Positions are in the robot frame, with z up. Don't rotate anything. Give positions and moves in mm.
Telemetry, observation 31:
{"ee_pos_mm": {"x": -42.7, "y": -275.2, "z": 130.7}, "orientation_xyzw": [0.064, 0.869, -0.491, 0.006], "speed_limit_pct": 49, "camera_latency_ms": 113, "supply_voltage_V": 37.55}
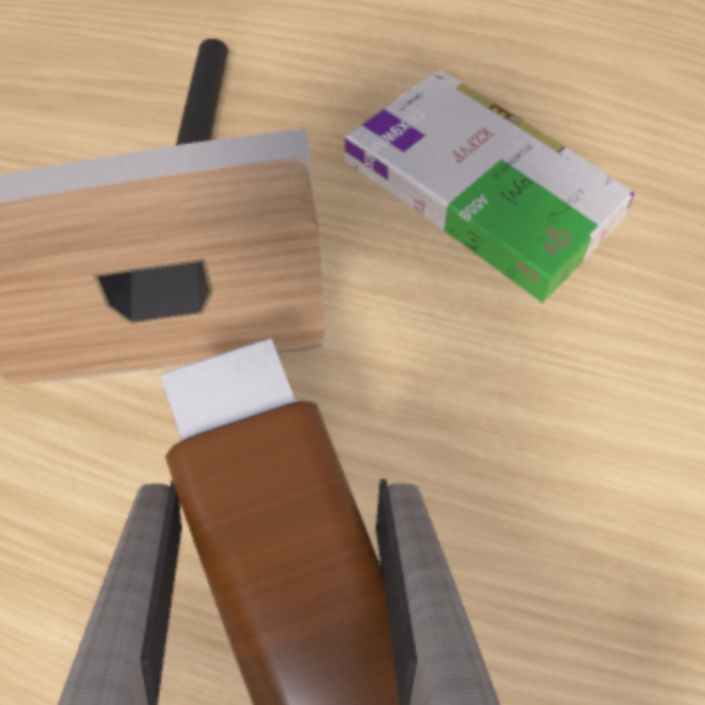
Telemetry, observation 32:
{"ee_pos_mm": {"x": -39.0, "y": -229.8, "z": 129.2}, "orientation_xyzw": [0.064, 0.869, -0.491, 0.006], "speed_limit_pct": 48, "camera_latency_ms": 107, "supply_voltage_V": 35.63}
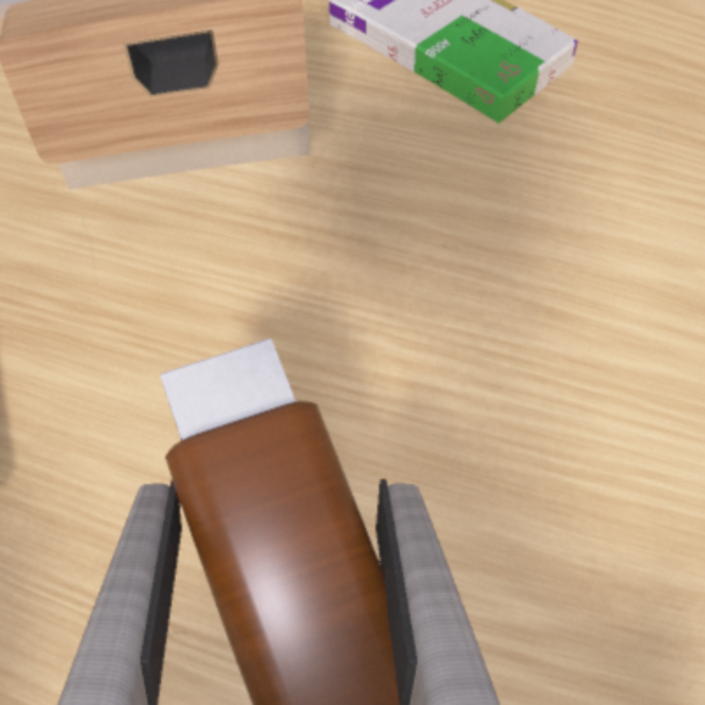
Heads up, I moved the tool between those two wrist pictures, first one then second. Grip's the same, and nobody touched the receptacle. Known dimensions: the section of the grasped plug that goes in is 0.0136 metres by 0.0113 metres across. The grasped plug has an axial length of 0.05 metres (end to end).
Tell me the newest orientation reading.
[0.064, 0.869, -0.491, 0.006]
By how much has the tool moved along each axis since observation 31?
{"x": 3.7, "y": 45.4, "z": -1.5}
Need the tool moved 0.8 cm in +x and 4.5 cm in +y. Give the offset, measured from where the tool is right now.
{"x": 8.0, "y": 45.0, "z": 0.0}
